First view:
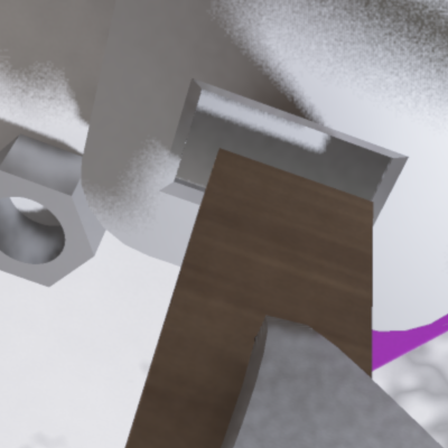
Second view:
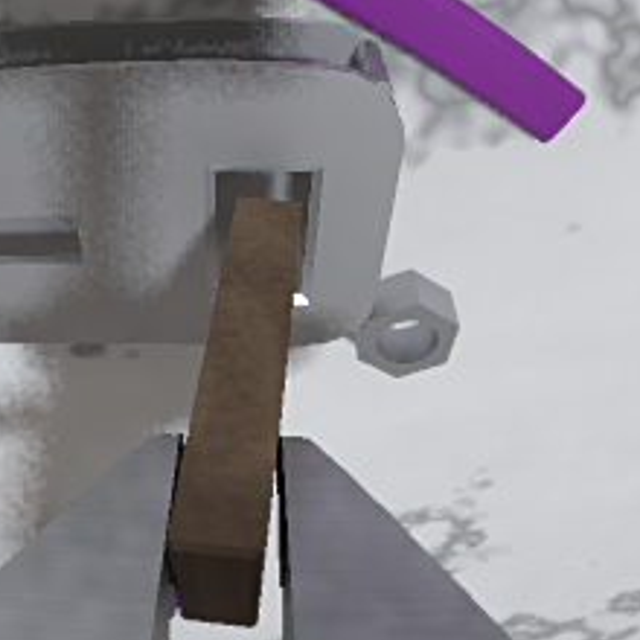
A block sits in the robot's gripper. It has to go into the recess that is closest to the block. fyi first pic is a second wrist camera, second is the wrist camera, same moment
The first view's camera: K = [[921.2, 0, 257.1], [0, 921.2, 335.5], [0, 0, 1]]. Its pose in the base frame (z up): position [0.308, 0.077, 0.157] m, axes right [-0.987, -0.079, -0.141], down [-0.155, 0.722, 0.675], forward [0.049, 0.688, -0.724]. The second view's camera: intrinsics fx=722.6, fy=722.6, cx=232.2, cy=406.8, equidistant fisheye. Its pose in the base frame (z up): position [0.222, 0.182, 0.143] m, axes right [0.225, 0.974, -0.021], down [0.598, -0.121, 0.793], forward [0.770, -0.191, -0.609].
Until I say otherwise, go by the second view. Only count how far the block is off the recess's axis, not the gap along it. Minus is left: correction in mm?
-1.3 mm
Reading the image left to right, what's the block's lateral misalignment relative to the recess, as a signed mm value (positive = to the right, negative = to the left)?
+1.3 mm
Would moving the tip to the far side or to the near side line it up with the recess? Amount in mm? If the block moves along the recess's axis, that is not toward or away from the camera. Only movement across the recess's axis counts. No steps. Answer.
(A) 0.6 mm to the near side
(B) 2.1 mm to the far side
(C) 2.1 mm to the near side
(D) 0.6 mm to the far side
B
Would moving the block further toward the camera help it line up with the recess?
No
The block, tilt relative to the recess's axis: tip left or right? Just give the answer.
right
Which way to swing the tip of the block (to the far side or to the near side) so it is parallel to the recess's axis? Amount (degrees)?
1° to the near side
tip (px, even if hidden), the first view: x=284, y=203
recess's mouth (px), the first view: x=279, y=174
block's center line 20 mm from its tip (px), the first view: x=274, y=268
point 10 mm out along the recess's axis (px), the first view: x=271, y=208
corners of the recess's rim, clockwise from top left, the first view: x=200, y=92, x=392, y=162, x=349, y=247, x=172, y=185
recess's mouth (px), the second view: x=261, y=239
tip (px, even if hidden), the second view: x=267, y=249
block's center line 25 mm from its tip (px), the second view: x=254, y=338
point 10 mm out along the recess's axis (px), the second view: x=261, y=271
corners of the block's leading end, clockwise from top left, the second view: x=243, y=198, x=296, y=202, x=289, y=295, x=241, y=291
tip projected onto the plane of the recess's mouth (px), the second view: x=267, y=231
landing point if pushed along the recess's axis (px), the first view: x=289, y=184
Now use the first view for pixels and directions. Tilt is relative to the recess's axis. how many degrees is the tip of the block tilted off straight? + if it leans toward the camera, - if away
-6°
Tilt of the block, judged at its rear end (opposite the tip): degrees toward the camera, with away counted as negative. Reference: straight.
6°
